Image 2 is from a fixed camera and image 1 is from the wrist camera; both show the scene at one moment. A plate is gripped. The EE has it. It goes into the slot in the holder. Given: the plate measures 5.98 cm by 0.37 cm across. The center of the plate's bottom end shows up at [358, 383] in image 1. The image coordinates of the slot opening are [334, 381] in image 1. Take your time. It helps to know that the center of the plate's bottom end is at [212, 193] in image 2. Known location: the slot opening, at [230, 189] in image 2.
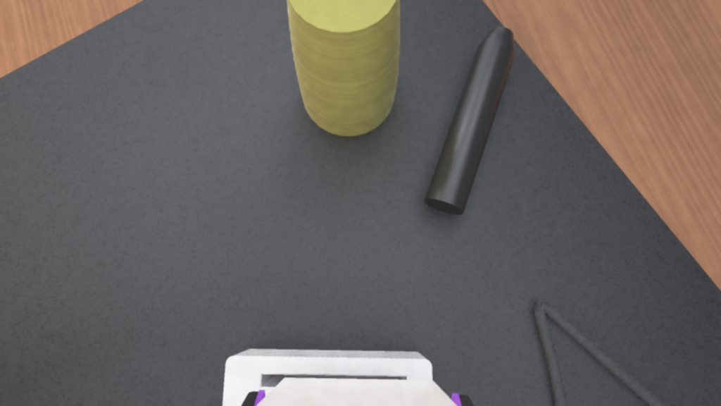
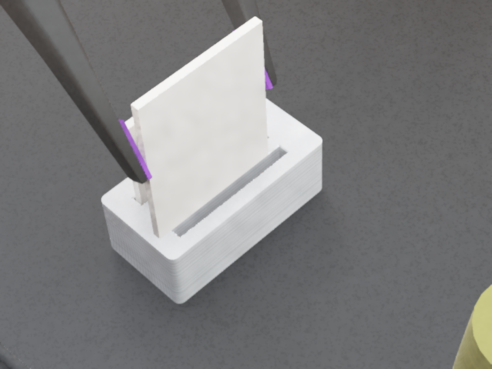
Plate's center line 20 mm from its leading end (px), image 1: [358, 393]
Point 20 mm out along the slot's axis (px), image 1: [331, 390]
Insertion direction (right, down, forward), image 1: [0.01, 0.23, 0.97]
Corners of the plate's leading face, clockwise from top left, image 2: [153, 234], [262, 150], [268, 155], [159, 239]
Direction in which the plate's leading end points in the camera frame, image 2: [0.05, 0.63, 0.78]
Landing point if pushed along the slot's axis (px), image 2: [213, 204]
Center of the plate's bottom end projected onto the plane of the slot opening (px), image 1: [358, 380]
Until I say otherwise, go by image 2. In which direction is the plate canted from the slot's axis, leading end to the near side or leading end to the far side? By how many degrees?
0°
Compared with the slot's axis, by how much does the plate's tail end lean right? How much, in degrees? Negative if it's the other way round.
0
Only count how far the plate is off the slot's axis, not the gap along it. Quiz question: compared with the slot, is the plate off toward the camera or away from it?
Toward it
